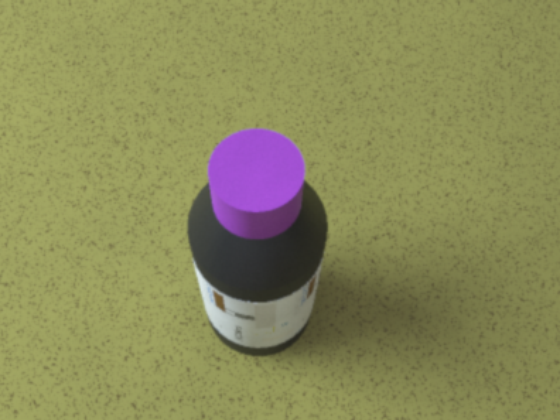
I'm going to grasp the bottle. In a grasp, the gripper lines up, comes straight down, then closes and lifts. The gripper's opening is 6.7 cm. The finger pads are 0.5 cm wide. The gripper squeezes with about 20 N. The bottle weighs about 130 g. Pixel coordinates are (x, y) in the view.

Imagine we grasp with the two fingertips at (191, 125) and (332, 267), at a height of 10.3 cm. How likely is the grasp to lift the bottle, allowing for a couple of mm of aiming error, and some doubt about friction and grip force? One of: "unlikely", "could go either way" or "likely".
likely
